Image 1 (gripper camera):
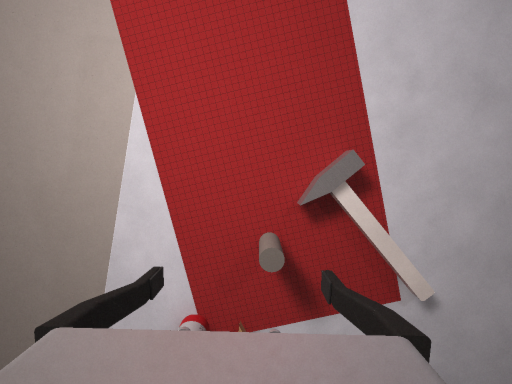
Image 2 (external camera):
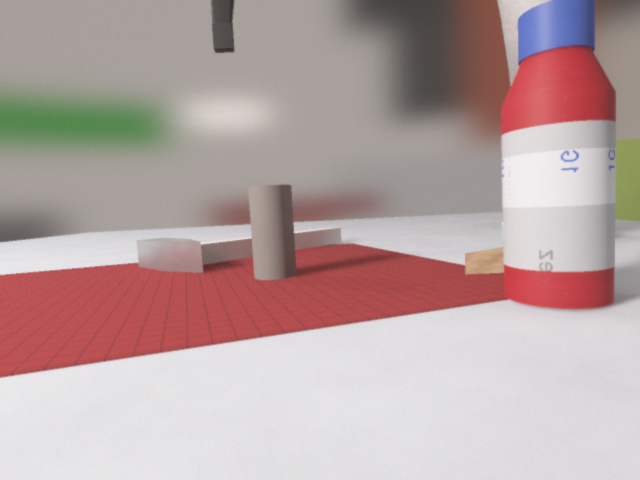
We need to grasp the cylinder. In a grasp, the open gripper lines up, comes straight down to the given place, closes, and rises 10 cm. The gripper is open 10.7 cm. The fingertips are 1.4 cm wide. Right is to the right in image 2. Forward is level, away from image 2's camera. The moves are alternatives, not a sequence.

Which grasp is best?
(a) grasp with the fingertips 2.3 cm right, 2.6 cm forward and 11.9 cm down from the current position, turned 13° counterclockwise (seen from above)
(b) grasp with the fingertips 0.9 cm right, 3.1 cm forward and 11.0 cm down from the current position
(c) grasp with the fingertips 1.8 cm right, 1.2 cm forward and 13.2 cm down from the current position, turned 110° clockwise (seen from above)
(a)
